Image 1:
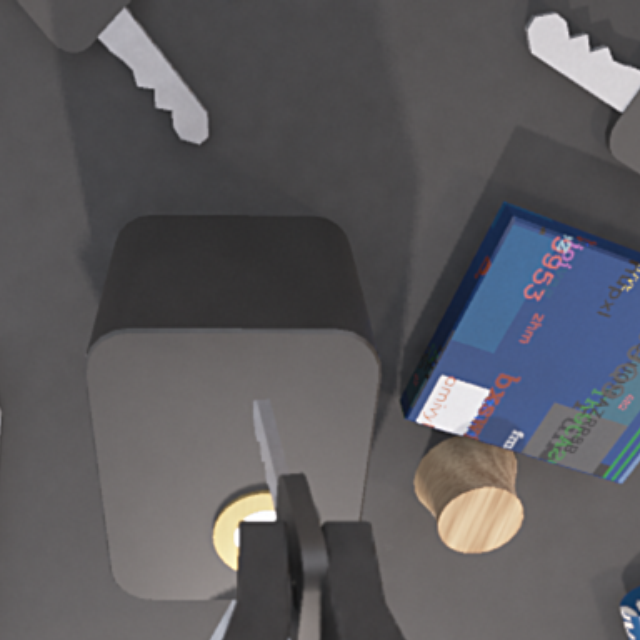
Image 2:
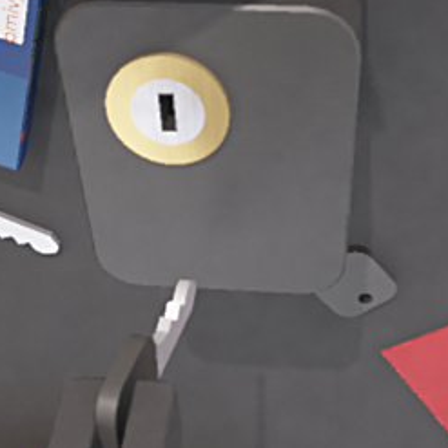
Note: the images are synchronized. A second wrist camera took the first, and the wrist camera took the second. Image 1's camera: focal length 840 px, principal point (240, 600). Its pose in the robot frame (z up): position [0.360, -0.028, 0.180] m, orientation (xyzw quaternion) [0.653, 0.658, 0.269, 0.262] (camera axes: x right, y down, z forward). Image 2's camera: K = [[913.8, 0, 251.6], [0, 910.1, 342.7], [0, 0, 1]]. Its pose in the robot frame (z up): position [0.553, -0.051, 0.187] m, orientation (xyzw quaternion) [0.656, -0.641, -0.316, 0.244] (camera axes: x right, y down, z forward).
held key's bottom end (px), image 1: (259, 405)
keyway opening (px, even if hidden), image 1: (267, 537)
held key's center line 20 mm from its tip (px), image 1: (280, 489)
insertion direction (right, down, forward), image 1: [-0.01, -0.70, 0.72]
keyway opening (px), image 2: (167, 112)
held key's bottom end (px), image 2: (190, 284)
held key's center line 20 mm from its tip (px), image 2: (158, 350)
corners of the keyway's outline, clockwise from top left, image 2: (157, 92), (173, 93), (177, 132), (161, 131)
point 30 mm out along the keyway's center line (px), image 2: (134, 222)
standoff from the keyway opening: 7.1 mm
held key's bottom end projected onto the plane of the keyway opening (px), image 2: (195, 260)
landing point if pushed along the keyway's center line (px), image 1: (258, 383)
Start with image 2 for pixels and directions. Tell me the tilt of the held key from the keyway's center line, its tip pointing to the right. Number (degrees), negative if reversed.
9
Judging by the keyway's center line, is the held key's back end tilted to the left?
yes
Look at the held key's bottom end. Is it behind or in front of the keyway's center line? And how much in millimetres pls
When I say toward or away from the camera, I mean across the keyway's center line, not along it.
behind, 31.9 mm
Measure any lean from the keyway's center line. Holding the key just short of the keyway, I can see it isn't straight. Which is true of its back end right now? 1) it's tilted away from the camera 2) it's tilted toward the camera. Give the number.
2
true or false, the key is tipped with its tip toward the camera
false
